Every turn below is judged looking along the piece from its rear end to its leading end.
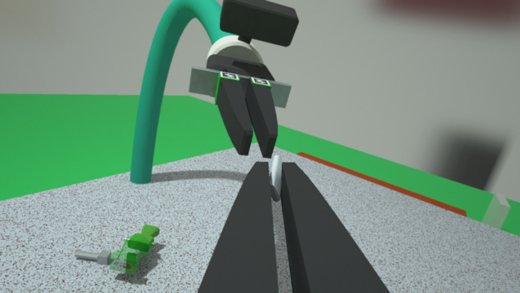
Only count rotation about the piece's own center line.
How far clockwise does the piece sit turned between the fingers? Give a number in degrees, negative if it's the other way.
-28

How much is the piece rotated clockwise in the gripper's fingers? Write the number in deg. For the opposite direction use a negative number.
-28
